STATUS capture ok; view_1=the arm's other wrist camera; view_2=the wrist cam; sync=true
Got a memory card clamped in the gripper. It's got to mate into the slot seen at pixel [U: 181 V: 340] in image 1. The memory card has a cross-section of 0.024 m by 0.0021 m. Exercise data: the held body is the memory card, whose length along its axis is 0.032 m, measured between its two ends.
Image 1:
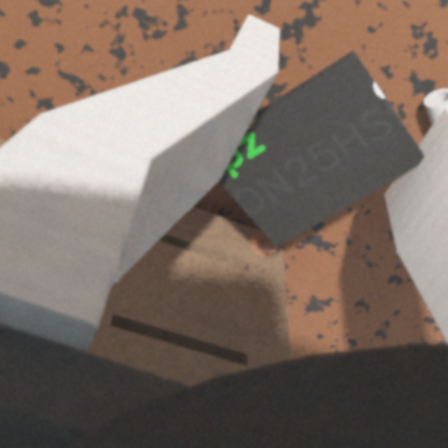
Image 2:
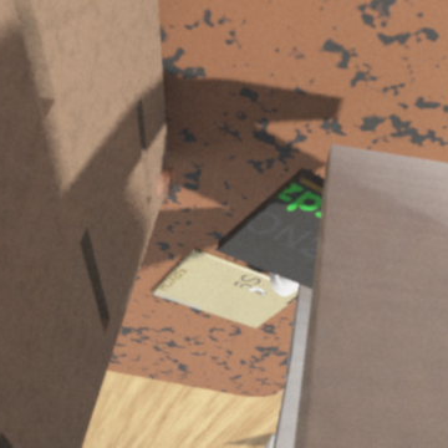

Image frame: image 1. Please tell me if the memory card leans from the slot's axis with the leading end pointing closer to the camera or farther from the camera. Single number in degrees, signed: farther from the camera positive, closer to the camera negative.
-11
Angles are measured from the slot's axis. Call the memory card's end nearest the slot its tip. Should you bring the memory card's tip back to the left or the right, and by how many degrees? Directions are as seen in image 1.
The right, 28°
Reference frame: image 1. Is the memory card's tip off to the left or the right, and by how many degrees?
The left, 28°
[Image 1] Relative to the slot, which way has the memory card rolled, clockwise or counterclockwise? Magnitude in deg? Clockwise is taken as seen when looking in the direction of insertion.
Clockwise, 3°
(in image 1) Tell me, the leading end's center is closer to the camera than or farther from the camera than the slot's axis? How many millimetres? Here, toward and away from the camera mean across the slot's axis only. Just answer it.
Farther, 16 mm
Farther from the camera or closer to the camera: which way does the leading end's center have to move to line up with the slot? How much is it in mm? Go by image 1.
Closer, 16 mm
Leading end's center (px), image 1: (237, 200)
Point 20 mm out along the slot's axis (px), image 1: (230, 257)
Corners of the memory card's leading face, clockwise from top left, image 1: (196, 149), (275, 240), (275, 247), (195, 155)
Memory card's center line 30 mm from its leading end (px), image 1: (381, 113)
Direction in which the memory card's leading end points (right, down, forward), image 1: [-0.83, 0.52, 0.21]
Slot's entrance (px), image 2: (96, 285)
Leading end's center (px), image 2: (256, 211)
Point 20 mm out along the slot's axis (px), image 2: (246, 302)
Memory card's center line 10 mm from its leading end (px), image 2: (306, 234)
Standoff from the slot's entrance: 19 mm
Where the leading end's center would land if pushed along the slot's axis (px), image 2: (133, 194)
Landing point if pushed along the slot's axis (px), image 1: (196, 273)
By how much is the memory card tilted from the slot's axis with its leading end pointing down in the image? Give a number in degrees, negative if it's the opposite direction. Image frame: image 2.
-14
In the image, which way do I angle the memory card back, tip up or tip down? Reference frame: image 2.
Tip down
